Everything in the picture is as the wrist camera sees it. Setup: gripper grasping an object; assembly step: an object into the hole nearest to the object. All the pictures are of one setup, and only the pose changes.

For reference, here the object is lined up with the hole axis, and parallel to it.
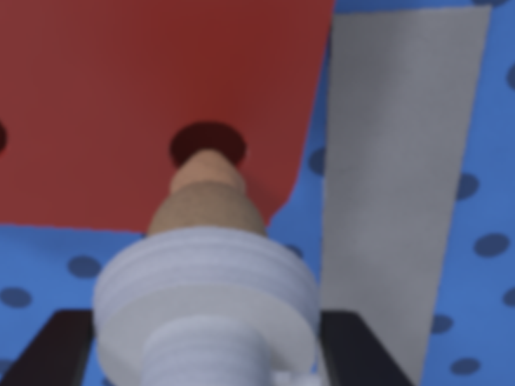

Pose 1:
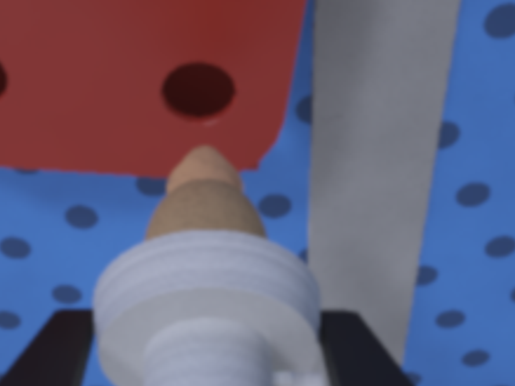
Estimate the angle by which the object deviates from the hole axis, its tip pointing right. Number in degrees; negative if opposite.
-1.2

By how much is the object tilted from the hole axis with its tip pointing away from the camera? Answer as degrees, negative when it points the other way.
-1.7

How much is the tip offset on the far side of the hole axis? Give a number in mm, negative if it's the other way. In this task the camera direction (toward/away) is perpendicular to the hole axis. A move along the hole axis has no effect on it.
2.0
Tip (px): (204, 158)
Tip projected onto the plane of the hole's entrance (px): (205, 102)
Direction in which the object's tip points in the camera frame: [-0.02, -0.73, 0.68]

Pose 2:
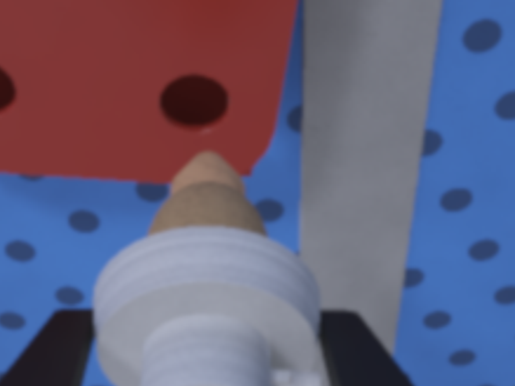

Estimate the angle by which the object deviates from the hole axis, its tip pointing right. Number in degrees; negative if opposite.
0.0

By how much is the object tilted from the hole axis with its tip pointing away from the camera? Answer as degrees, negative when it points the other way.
0.0

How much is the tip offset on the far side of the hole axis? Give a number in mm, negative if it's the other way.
-4.8
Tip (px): (208, 164)
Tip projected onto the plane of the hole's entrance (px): (209, 87)
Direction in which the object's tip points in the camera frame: [0.00, -0.70, 0.71]

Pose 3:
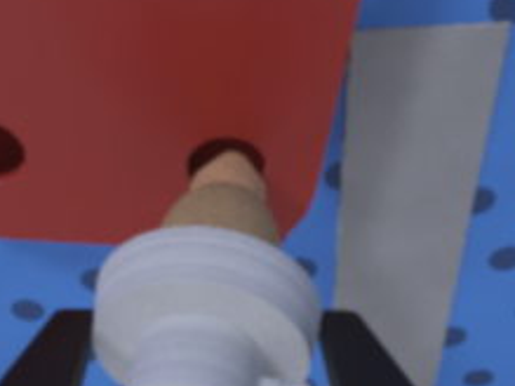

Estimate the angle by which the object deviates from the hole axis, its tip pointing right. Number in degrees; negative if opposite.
7.4

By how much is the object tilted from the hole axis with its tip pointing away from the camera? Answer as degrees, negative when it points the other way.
0.4

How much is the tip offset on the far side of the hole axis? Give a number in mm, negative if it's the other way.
-1.6
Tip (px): (233, 164)
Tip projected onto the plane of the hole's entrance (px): (233, 162)
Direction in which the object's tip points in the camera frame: [0.13, -0.70, 0.70]

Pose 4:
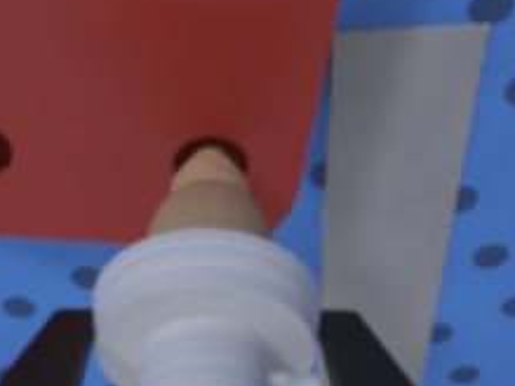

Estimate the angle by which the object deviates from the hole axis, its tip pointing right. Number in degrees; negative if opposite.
0.6

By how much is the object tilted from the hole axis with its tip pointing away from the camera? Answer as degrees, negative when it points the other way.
-1.0

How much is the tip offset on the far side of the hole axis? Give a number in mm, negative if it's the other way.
-4.3
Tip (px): (210, 160)
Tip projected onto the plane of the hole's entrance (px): (210, 151)
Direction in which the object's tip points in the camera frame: [0.01, -0.72, 0.69]

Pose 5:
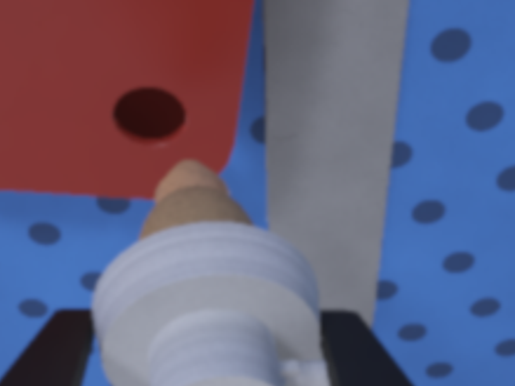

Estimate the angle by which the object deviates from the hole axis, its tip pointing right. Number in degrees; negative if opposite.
-5.5

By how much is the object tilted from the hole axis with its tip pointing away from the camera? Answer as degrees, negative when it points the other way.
4.0

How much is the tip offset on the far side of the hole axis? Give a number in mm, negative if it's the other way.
-1.0
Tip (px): (188, 172)
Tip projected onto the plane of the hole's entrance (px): (190, 116)
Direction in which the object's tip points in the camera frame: [-0.10, -0.66, 0.74]

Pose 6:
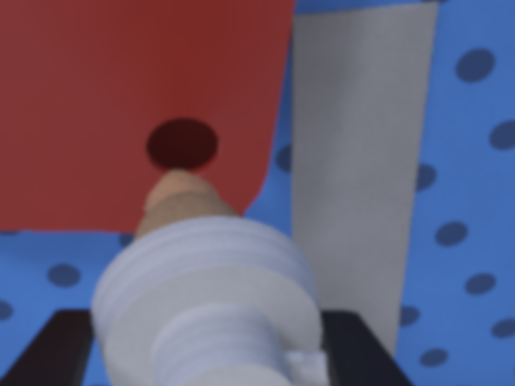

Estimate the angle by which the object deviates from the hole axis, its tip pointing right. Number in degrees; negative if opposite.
-5.5

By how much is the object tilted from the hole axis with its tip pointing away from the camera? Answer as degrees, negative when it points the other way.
4.1

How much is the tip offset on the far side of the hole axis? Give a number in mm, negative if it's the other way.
-0.4
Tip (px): (176, 183)
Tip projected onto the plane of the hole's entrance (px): (174, 148)
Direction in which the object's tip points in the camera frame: [-0.16, -0.60, 0.78]

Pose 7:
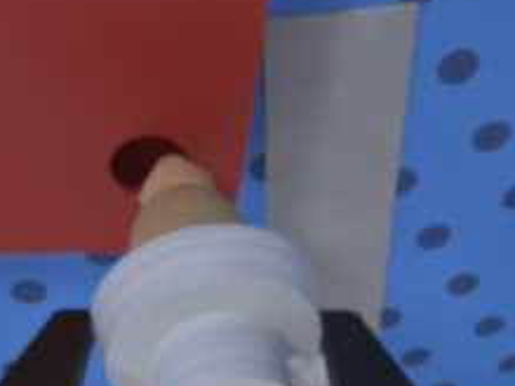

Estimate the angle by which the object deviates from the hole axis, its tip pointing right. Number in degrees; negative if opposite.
-4.5

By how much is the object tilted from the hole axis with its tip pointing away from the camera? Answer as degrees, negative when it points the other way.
1.0

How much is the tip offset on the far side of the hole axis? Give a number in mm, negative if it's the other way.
0.5
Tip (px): (171, 168)
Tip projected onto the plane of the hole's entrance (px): (171, 167)
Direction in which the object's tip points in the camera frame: [-0.19, -0.68, 0.71]
